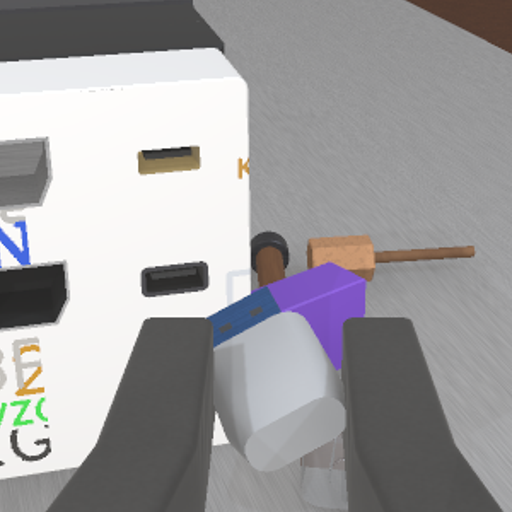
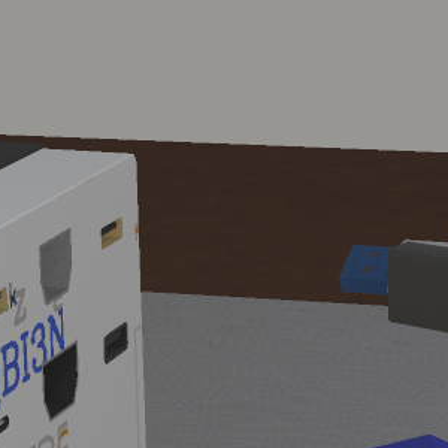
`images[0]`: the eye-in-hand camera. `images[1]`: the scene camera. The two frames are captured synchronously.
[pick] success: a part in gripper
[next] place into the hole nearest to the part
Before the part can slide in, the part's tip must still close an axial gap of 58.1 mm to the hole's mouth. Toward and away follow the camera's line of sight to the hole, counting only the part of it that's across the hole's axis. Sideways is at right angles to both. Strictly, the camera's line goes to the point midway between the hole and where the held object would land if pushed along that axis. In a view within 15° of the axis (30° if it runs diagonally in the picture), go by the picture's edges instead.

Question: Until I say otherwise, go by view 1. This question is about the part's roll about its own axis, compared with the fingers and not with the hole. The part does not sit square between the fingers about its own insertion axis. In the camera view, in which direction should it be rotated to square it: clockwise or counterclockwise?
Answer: Clockwise
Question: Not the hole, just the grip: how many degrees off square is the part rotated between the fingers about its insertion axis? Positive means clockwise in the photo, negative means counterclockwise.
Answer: -24°
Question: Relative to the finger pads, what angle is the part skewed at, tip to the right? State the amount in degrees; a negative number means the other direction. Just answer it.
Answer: -15
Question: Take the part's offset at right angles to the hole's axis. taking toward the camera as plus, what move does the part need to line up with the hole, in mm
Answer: +4.8 mm
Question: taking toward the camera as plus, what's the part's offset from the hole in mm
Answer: -4.8 mm
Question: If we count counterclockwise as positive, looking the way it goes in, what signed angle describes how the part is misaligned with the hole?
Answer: 24°
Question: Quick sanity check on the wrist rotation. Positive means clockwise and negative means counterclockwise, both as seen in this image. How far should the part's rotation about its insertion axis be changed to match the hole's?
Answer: 24°
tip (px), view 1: [238, 313]
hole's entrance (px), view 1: [169, 160]
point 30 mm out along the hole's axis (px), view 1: [197, 217]
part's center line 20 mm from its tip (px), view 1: [270, 379]
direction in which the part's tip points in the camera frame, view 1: [-0.26, -0.41, 0.88]
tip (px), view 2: [347, 267]
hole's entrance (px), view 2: [111, 233]
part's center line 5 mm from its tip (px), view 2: [368, 269]
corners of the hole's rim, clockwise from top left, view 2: [100, 229], [121, 216], [122, 237], [101, 250]
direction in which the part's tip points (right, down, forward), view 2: [-0.94, -0.05, 0.34]
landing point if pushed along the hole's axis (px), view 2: [114, 251]
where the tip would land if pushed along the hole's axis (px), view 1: [175, 181]
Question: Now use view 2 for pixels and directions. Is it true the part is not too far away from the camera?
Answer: No
